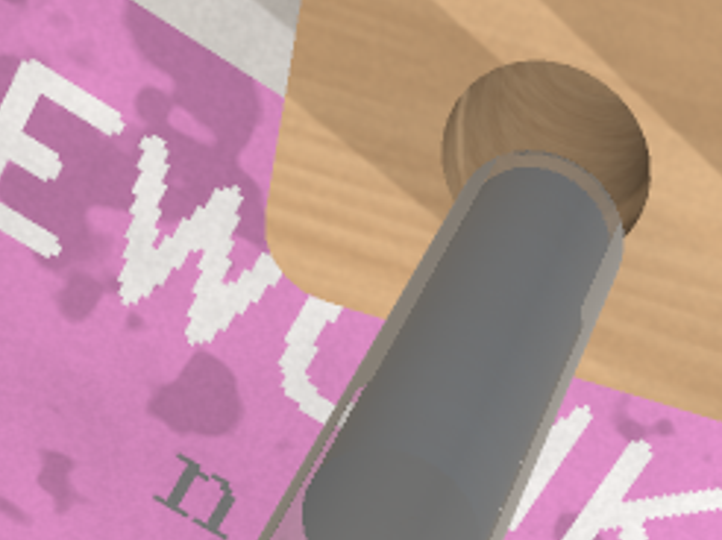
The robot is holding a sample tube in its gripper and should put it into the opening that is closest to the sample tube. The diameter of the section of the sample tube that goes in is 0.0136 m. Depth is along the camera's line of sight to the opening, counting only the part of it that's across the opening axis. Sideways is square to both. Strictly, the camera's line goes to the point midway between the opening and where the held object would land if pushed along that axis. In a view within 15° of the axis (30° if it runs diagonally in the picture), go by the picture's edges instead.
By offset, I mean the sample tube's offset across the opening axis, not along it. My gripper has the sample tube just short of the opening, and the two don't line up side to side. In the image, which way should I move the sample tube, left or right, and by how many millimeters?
Left, 1.5 mm

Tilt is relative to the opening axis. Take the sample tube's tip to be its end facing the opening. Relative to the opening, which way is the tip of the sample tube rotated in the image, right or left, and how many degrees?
Right, 2 degrees

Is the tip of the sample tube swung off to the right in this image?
Yes.

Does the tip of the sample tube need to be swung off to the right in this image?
No.

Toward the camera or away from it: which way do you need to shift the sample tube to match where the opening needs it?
Toward
